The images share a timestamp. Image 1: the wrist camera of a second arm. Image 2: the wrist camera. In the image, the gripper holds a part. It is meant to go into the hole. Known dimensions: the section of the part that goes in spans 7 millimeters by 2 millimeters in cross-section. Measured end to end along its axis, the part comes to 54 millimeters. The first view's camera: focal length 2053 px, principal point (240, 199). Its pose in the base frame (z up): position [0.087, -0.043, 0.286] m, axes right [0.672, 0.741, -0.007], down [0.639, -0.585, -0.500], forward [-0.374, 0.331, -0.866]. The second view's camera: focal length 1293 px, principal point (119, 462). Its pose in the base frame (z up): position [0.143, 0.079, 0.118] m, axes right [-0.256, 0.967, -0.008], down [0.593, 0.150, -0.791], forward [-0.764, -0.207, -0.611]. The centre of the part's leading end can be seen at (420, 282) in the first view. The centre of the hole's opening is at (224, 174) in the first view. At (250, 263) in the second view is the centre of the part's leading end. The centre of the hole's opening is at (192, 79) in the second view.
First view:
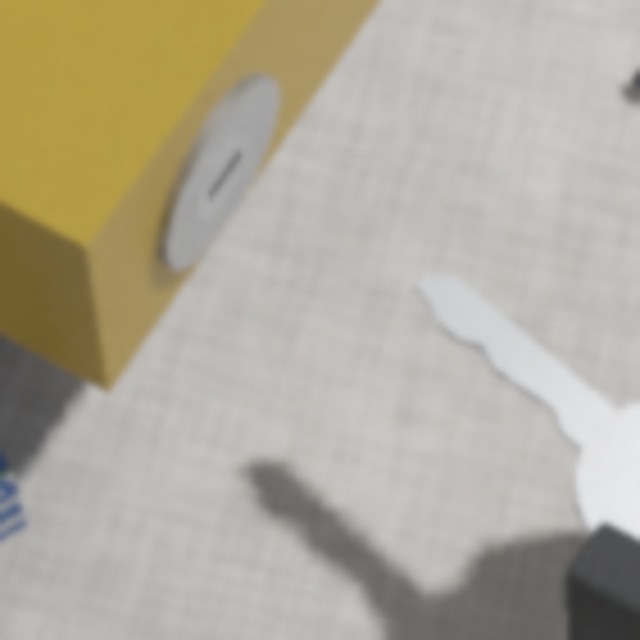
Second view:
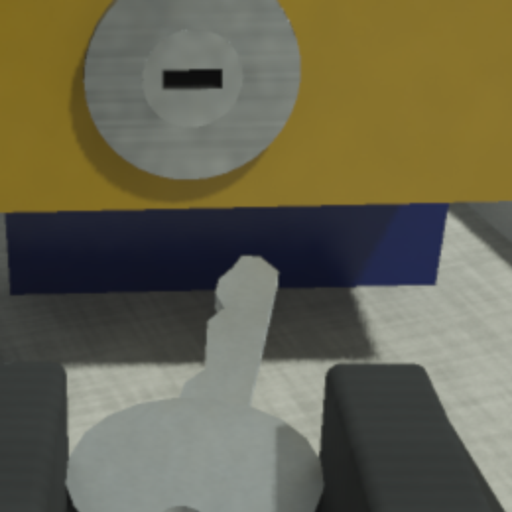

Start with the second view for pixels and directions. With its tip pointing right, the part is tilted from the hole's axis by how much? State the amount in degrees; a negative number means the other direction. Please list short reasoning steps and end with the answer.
Tip at (250, 263)
30 mm back along its center line: (213, 408)
If it were straight, that would be at (284, 410)
The difference has a component of 69.1 px left
At about 10.02 px/mm, that's 69.1 / 10.02 = 6.9 mm
Its tail end leans asin(6.9 / 30) = 13° that way, so its tip points right
Answer: 13

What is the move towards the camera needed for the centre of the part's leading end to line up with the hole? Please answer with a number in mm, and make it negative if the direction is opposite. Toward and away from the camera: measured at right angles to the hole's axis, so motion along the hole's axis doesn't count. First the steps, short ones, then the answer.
The second view: tip at (250, 263), hole at (192, 79)
The first view: tip at (420, 282), hole at (224, 174)
Let g be the gap along the axis, d the offset away from the second view's camera, and s the offset to the right in the second view
s ≈ 2.1 mm
In the second view it looks 22.0 mm out along the axis: 0.37 g + 0.93 d - 0.01 s = 22.0
In the first view it looks 29.9 mm out along the axis: 0.96 g + 0.27 d + 0.06 s = 29.9
Solving: g = 27.4 mm, d = 12.8 mm
Answer: 12.8
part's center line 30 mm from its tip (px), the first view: (594, 428)
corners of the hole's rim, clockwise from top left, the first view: (239, 147), (240, 158), (209, 202), (209, 191)
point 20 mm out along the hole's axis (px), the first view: (357, 243)
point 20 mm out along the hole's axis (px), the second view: (205, 143)
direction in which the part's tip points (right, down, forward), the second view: [0.20, -0.60, 0.77]
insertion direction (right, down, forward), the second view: [-0.03, -0.61, 0.79]
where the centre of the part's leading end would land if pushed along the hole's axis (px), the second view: (227, 164)
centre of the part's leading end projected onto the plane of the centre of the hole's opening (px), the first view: (245, 192)

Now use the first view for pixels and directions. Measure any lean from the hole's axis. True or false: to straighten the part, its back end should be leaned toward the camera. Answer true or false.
false
